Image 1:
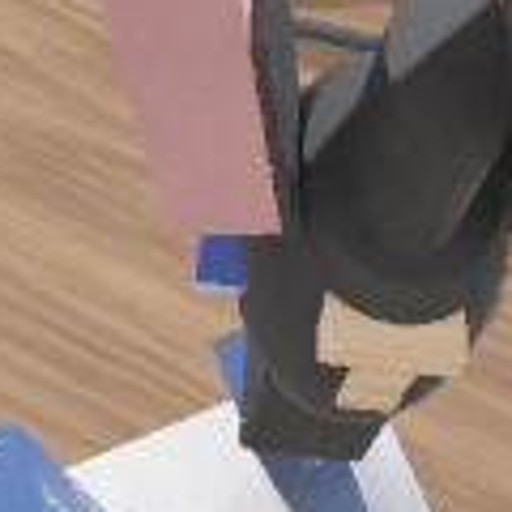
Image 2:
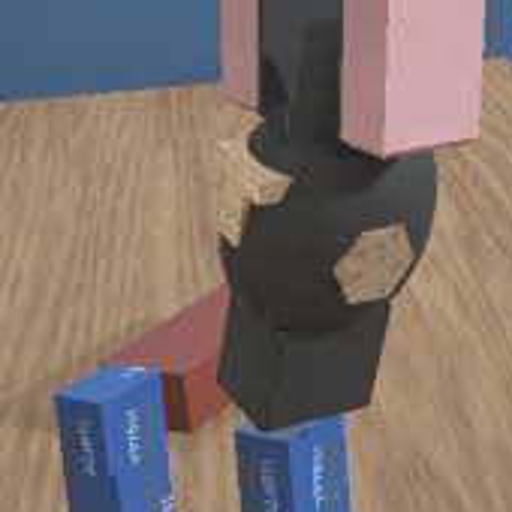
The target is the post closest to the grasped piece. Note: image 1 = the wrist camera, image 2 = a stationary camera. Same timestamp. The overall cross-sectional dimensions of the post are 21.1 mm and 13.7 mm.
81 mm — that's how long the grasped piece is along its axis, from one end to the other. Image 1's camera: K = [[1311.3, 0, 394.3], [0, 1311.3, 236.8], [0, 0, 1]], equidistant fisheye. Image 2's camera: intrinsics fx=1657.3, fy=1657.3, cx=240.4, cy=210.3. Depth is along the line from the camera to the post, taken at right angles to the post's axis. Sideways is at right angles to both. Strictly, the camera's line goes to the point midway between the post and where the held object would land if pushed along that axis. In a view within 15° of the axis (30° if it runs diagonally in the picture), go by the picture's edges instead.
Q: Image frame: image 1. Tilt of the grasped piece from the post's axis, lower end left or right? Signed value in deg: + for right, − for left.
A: -19
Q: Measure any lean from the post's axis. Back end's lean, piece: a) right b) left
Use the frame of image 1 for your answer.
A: a
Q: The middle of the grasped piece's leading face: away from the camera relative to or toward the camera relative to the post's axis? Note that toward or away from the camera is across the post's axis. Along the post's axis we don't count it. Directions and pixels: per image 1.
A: toward
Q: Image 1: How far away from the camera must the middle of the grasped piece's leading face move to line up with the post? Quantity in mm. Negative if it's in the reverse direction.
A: 5.6
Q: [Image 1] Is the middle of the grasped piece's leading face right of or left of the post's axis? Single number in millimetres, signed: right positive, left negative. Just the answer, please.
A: 5.3
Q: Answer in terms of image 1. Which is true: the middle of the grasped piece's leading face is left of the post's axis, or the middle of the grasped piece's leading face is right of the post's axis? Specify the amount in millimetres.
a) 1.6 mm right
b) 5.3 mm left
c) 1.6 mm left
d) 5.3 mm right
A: d
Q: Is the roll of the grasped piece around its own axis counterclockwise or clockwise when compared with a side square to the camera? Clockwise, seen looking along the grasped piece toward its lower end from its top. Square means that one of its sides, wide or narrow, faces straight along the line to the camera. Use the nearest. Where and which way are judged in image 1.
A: counterclockwise
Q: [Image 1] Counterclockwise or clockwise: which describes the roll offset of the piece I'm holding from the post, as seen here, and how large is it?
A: Clockwise, 24°.
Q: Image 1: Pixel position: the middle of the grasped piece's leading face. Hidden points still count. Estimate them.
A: (304, 376)
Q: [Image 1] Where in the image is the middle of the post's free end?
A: (269, 378)
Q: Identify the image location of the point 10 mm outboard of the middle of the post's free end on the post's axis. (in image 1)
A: (258, 355)
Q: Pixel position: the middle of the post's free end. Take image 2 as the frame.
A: (288, 417)
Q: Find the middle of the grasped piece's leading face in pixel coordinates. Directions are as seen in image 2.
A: (292, 393)
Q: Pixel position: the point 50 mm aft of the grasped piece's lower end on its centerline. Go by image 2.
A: (334, 180)
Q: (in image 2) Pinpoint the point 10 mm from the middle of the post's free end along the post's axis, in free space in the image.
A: (285, 372)
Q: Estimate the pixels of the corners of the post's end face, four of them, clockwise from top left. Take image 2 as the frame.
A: (233, 430), (289, 394), (343, 404), (288, 441)
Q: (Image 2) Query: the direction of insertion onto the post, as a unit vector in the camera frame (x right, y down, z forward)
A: [0.08, 0.96, 0.27]
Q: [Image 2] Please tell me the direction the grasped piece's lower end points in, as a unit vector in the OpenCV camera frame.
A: [-0.14, 0.86, 0.50]
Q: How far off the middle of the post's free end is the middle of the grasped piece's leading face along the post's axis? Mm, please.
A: 8.4 mm
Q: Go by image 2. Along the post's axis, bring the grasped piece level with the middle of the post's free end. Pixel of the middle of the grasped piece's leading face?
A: (295, 431)
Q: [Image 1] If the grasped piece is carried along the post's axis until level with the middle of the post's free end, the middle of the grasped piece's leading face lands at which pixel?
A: (312, 395)
